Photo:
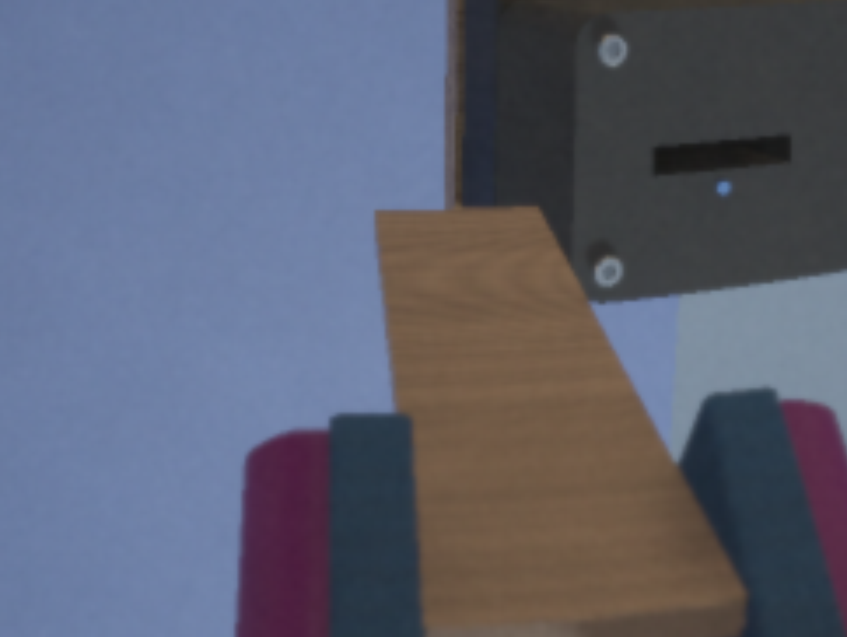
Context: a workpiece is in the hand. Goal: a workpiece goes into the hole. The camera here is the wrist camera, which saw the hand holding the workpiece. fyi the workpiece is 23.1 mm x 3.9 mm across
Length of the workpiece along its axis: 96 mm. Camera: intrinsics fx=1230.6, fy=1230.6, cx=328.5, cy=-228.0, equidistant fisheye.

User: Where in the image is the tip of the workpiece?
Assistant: (456, 221)

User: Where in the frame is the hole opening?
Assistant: (723, 155)

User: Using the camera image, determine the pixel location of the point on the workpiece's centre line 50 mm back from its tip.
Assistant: (504, 372)

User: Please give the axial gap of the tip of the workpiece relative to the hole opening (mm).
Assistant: 4 mm

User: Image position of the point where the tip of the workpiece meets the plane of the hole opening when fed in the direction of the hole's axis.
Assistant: (449, 215)

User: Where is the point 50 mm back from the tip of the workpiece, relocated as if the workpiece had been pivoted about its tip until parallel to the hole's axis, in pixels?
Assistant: (568, 327)

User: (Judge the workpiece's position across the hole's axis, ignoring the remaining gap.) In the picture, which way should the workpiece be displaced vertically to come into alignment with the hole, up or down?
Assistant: Up

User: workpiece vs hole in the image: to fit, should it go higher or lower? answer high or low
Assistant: high

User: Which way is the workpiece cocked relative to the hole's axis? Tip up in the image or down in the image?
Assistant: Up

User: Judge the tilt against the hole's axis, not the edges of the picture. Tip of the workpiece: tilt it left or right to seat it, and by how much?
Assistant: Left by 8°

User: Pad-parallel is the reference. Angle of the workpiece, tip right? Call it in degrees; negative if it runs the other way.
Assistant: 0

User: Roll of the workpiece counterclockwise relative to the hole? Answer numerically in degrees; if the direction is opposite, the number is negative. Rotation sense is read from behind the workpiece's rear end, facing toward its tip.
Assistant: 0
